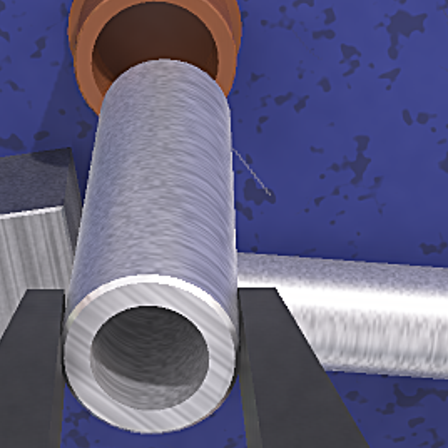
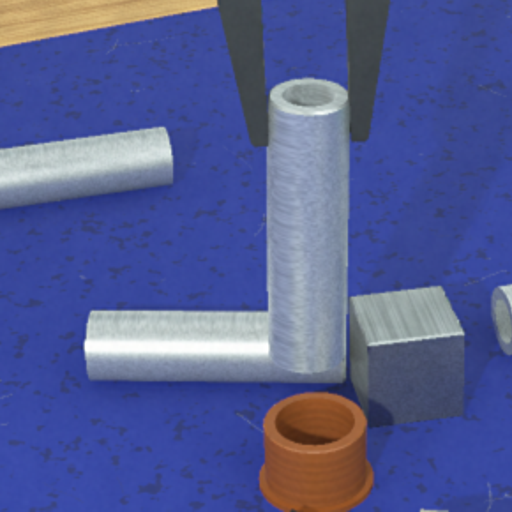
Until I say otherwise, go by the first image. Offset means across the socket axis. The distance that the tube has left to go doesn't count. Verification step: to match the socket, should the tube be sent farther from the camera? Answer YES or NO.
NO

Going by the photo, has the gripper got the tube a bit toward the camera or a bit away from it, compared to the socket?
A bit away from the camera, 3.4 mm.

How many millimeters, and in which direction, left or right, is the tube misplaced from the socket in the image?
1.6 mm, right

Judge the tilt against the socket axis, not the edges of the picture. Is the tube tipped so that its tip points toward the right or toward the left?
Its tip points toward the right.

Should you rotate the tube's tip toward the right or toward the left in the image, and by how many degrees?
Toward the left, 2°
